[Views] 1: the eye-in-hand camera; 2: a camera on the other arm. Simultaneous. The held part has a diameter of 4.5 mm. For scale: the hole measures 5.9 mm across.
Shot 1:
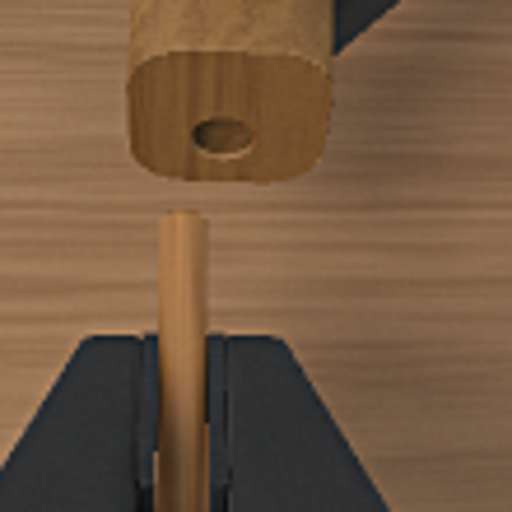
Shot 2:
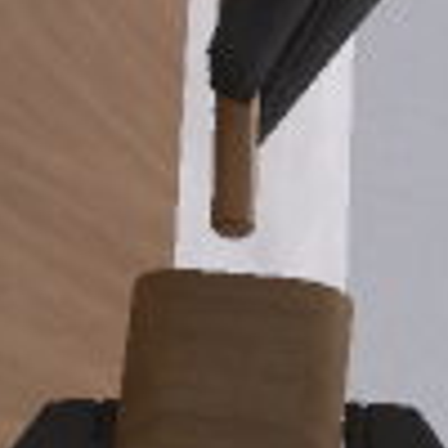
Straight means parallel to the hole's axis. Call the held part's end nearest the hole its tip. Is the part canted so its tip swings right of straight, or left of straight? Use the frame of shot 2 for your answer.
Right
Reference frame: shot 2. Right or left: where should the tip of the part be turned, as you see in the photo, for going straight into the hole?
left
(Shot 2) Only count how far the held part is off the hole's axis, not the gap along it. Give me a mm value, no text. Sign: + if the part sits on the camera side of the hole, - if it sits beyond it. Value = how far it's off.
-3
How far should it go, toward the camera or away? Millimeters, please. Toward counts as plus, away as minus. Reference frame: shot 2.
+3 mm
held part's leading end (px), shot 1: (183, 217)
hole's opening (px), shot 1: (222, 139)
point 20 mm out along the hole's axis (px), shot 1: (218, 323)
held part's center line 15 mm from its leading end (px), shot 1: (183, 367)
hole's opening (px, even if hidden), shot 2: (215, 309)
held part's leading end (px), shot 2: (232, 232)
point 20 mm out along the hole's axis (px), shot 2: (238, 115)
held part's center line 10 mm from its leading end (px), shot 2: (235, 138)
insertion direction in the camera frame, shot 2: [-0.10, 0.97, -0.20]
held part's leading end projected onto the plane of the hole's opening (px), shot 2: (222, 321)
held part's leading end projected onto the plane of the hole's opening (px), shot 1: (186, 135)
